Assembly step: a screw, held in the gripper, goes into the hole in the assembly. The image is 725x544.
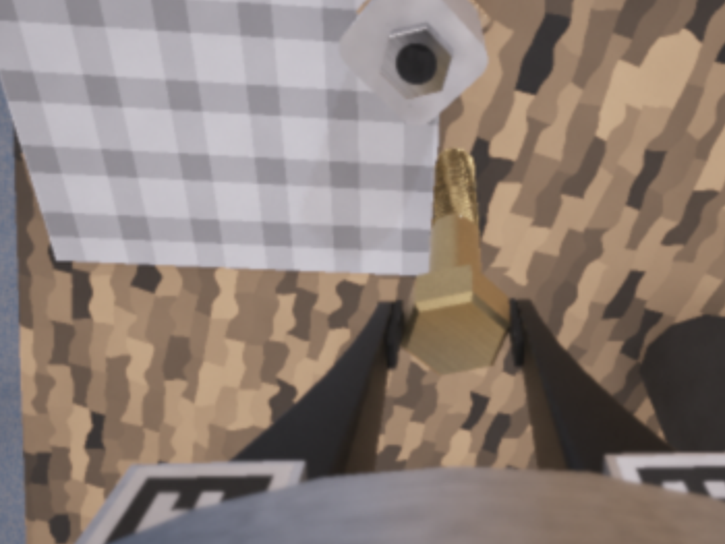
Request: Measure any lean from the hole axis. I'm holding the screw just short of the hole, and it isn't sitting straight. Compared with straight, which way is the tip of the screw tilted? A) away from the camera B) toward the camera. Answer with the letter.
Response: B
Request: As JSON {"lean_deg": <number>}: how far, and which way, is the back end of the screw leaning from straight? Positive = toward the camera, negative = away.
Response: {"lean_deg": -2}
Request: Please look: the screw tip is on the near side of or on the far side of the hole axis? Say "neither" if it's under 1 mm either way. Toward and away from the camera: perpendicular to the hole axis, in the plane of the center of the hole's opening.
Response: Far side
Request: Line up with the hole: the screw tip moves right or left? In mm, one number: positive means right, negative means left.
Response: -14.2
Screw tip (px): (454, 165)
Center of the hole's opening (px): (416, 64)
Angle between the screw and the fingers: 11°
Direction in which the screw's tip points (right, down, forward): [-0.03, -0.50, 0.87]
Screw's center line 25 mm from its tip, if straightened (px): (454, 203)
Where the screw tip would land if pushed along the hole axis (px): (454, 134)
